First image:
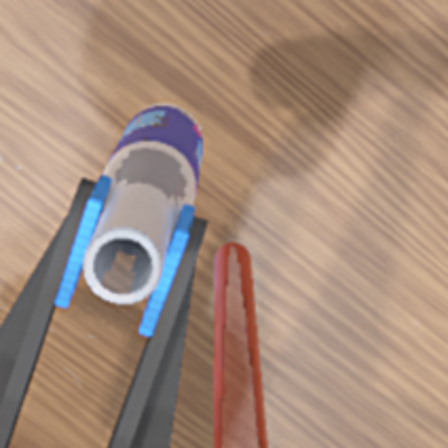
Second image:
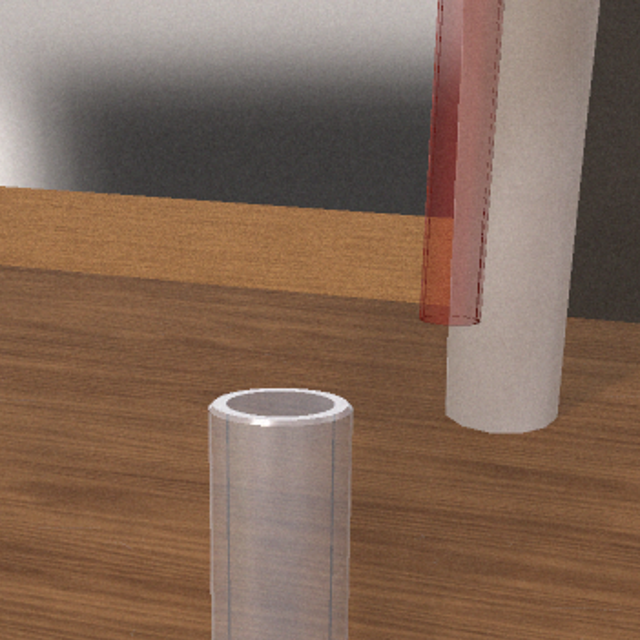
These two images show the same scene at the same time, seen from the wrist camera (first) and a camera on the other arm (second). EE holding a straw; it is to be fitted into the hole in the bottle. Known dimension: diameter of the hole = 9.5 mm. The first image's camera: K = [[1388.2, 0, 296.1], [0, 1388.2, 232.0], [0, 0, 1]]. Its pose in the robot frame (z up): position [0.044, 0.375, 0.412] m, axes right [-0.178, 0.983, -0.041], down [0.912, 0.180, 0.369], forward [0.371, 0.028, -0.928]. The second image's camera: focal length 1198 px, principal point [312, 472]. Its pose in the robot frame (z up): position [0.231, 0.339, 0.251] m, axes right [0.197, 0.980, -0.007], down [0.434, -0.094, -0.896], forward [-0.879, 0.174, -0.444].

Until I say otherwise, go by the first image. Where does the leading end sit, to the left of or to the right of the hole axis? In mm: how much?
17.5 mm right

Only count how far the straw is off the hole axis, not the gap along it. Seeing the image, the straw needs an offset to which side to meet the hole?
The left

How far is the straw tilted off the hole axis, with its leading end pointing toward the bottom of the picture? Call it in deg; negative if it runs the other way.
-0.6

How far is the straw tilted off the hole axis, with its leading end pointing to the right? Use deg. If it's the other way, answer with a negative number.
-1.0

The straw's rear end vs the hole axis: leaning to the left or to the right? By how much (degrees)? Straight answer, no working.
1.0° right

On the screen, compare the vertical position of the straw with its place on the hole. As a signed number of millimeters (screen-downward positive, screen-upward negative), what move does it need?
+2.4 mm
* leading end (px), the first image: [232, 260]
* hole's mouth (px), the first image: [122, 266]
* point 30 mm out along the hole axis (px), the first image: [104, 321]
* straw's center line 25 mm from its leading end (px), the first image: [234, 307]
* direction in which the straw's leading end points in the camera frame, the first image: [-0.06, -0.24, 0.97]
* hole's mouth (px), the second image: [280, 403]
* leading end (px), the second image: [449, 320]
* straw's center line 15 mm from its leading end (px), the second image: [461, 152]
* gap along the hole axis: 6.0 mm
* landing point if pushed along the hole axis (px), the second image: [447, 383]
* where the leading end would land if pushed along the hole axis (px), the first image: [233, 250]

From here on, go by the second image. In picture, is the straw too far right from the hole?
Yes
